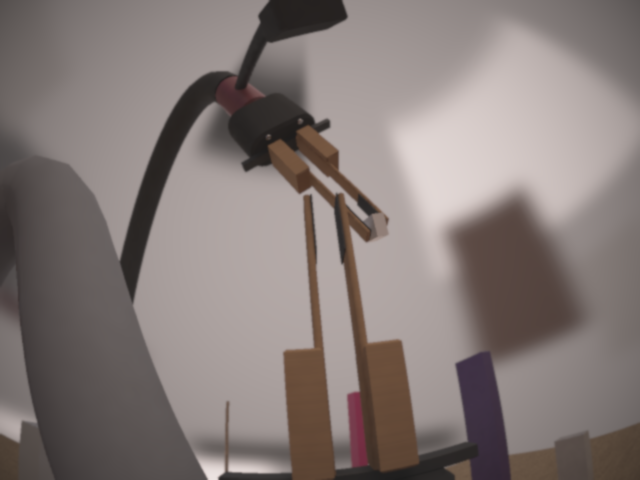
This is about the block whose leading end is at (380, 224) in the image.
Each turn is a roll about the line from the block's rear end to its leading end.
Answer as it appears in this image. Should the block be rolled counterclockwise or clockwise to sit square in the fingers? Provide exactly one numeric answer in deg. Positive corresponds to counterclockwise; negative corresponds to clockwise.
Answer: 23
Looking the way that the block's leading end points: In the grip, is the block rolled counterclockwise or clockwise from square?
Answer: counterclockwise
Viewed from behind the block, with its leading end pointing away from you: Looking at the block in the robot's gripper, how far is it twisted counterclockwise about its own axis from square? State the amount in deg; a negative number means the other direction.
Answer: 23
